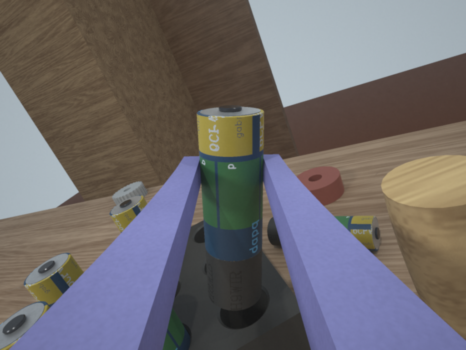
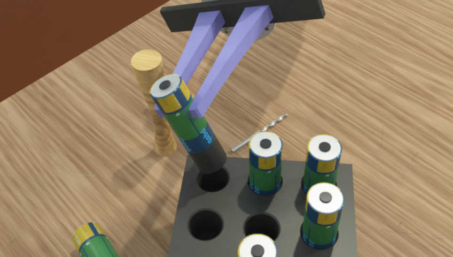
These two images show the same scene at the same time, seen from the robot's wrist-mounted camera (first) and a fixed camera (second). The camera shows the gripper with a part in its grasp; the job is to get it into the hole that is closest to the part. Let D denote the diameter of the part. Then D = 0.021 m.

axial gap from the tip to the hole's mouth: 12.0 mm
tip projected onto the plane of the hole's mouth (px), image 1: (245, 312)
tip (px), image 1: (234, 290)
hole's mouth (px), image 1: (242, 304)
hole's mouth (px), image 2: (212, 177)
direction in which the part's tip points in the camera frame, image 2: [0.38, 0.67, 0.64]
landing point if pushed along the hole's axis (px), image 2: (213, 172)
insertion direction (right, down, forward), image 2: [0.05, 0.64, 0.77]
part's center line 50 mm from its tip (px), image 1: (231, 171)
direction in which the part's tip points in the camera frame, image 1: [0.02, 0.94, 0.35]
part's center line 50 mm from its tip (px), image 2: (180, 109)
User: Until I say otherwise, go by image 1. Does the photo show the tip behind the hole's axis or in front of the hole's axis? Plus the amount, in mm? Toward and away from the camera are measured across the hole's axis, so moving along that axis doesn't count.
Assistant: in front, 4.7 mm
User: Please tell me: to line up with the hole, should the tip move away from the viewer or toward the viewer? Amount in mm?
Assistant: away, 4.7 mm
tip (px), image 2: (212, 161)
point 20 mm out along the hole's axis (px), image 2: (210, 160)
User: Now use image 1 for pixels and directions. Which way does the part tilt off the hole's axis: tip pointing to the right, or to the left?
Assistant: left
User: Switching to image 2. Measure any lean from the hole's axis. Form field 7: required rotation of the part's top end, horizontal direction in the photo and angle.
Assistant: Right, 18.5°
